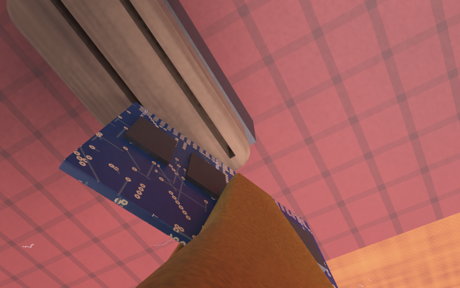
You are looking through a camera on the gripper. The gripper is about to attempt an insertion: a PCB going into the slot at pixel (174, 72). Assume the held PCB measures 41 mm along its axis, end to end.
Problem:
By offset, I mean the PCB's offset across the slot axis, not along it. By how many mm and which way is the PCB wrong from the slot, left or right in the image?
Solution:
13.9 mm right
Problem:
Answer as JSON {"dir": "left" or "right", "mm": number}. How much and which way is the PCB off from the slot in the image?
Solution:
{"dir": "right", "mm": 13.9}
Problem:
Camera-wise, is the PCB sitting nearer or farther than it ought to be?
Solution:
farther
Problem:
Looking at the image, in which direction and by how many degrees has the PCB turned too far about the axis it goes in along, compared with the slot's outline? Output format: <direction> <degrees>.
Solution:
counterclockwise 21
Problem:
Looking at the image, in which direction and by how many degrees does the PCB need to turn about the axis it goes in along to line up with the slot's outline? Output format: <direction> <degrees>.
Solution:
clockwise 21
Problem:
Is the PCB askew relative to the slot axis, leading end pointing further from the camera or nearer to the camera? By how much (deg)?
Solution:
further, 8°
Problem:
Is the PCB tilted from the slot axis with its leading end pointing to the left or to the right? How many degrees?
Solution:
right, 3°
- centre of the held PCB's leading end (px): (225, 168)
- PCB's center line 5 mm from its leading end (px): (226, 175)
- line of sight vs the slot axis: 15°
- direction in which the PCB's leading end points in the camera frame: [-0.04, -0.32, 0.95]
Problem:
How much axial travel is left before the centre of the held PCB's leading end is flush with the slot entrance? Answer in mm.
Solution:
Hard to tell from nearly end-on: roughly 5 to 16 mm. A look from the side would settle it.
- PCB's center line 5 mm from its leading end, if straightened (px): (227, 178)
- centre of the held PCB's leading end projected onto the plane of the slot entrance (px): (224, 156)
